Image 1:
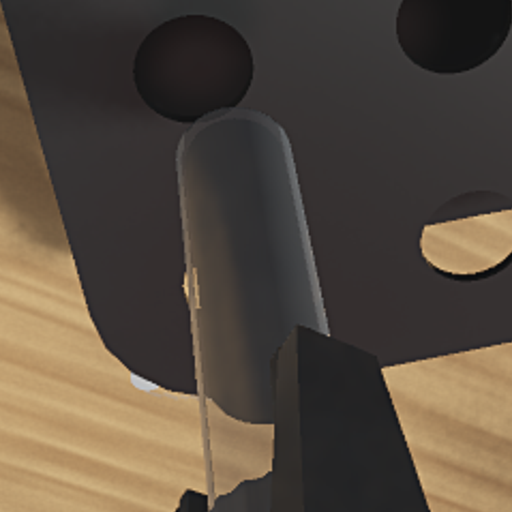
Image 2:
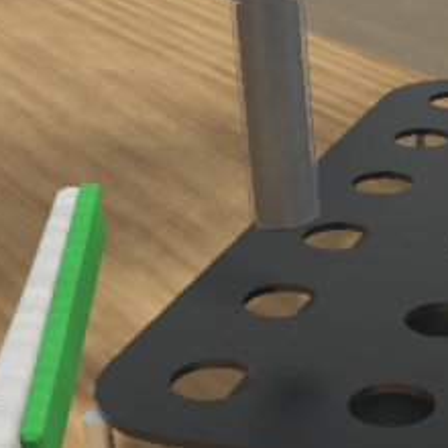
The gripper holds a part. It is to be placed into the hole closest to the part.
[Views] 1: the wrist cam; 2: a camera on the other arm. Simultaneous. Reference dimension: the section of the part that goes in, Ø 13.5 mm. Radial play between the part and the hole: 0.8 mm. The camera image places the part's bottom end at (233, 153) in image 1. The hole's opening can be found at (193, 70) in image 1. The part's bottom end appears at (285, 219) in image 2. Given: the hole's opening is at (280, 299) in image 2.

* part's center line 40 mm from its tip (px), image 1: (265, 364)
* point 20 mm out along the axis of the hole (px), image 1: (208, 149)
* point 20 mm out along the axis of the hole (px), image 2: (275, 206)
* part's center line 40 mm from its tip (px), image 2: (268, 16)
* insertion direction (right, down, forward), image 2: [0.03, 0.92, 0.38]
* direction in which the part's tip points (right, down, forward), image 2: [0.06, 0.92, 0.38]
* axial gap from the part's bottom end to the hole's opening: 18.5 mm
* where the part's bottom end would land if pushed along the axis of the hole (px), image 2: (290, 305)
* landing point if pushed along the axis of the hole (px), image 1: (218, 80)
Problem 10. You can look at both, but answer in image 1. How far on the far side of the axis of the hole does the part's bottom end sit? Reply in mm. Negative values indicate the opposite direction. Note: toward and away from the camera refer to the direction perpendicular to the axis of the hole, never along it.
2.0
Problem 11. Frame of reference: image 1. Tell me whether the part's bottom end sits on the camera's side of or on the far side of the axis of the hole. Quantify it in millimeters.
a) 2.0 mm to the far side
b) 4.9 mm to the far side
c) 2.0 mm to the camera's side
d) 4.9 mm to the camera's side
a
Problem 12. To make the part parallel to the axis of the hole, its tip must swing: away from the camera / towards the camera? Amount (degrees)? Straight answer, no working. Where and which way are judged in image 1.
0°
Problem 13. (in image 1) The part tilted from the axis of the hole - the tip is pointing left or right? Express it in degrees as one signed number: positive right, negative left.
2
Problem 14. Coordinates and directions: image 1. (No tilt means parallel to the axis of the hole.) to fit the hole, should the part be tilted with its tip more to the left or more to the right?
left
